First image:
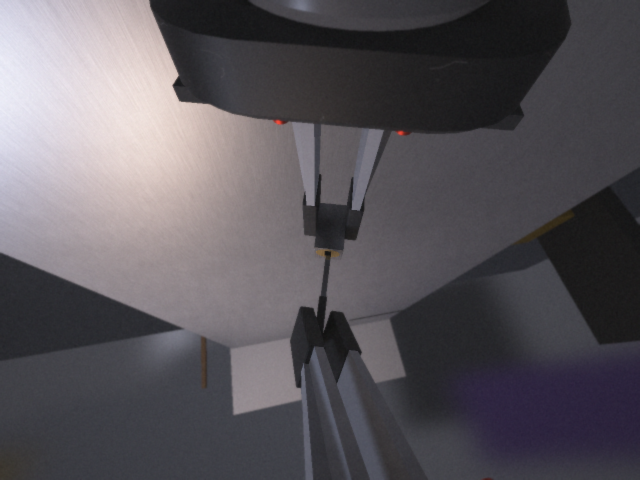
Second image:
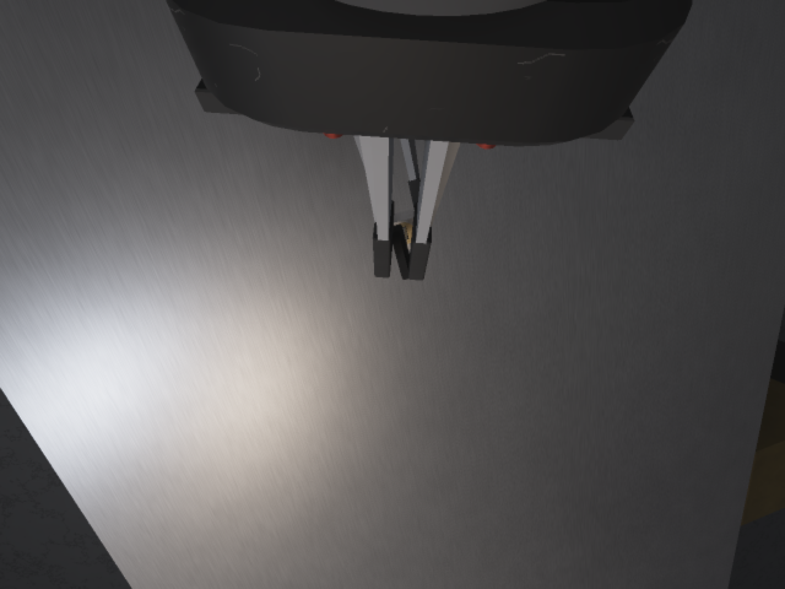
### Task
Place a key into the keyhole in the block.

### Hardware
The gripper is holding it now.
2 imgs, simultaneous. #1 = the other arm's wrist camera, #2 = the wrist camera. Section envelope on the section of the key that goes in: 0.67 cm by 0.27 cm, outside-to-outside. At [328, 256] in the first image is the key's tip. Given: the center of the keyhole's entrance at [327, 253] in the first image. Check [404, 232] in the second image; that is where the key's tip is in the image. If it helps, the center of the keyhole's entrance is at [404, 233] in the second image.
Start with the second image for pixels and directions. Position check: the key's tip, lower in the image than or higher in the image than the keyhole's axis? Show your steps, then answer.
Leading end at [404, 232], keyhole at [404, 233]
Gap along the axis ≈ 1.8 mm
Pushed straight in, it lands at [404, 231]
Its miss has a component of 2.3 px toward the top of the picture
Scale that way ≈ 1.76 px/mm
Offset = 2.3 / 1.76 = 1.3 mm
Answer: Higher
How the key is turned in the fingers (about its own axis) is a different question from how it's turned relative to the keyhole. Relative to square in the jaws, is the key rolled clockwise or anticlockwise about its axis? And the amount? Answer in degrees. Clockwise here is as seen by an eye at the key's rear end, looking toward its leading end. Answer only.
Anticlockwise, 18°
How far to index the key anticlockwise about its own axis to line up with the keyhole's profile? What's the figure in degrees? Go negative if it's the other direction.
0
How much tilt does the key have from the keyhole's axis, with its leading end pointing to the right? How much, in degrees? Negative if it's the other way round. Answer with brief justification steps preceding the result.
Leading end at [404, 232]
30 mm back along its center line: [402, 249]
If it were straight, that would be at [403, 248]
The difference has a component of 0.7 px to the left
At about 2.11 px/mm, that's 0.7 / 2.11 = 0.3 mm
Its rear end leans asin(0.3 / 30) = 1° that way, so its leading end points to the right
Answer: 1
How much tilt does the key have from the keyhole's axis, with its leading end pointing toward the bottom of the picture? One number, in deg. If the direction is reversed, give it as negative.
-1
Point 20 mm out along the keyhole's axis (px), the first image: [323, 290]
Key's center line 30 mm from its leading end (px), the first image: [321, 314]
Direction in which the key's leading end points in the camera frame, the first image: [0.12, -0.93, 0.34]
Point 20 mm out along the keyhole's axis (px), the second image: [403, 243]
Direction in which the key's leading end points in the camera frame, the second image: [0.06, -0.44, 0.90]
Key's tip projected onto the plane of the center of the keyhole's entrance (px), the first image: [328, 252]
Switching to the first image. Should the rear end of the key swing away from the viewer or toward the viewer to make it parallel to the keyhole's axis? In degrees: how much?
Toward, 1°
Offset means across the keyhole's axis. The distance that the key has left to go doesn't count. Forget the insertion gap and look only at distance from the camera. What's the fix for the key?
Move it away from the camera.
